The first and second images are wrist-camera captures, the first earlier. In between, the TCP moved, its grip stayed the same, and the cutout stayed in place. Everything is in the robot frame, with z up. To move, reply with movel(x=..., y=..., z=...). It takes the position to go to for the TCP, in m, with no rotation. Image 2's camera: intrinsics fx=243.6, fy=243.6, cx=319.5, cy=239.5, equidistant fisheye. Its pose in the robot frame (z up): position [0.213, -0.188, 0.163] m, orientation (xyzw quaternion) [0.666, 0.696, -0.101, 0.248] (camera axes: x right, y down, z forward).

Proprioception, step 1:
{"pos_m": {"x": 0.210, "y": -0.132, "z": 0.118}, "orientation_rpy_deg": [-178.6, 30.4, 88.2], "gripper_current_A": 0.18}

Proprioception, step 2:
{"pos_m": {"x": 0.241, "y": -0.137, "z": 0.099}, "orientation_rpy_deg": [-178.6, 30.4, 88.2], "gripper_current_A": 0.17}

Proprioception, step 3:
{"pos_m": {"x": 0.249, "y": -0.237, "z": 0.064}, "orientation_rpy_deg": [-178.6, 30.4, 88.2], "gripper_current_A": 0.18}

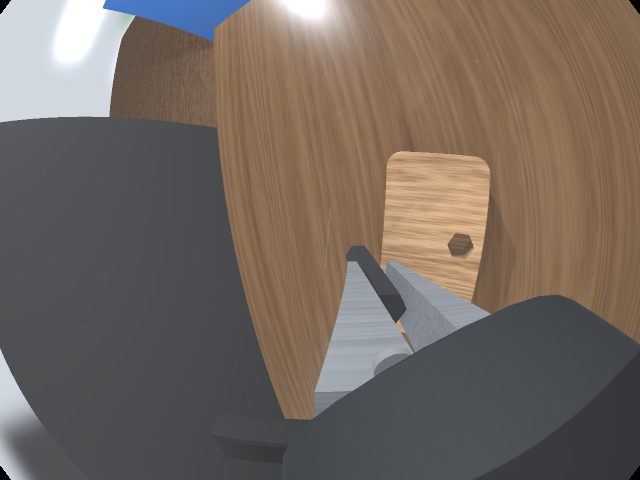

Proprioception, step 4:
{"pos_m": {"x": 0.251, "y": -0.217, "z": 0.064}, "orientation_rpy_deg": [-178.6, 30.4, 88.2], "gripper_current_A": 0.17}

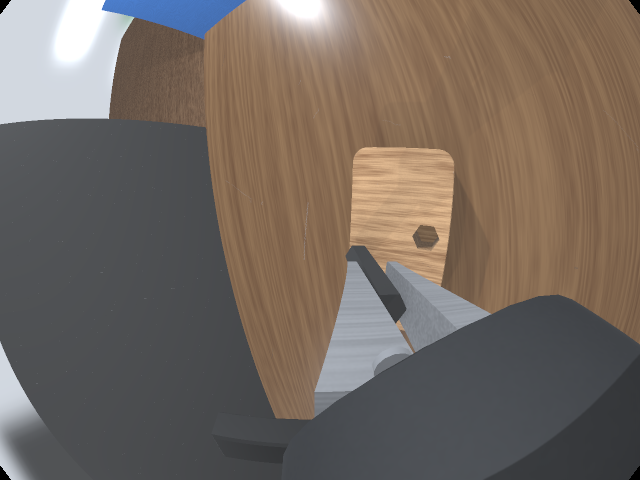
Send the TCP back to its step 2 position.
movel(x=0.241, y=-0.137, z=0.099)

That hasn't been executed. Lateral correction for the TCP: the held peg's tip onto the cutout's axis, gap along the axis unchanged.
movel(x=0.238, y=-0.179, z=0.064)

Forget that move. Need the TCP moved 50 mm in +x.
movel(x=0.301, y=-0.217, z=0.064)
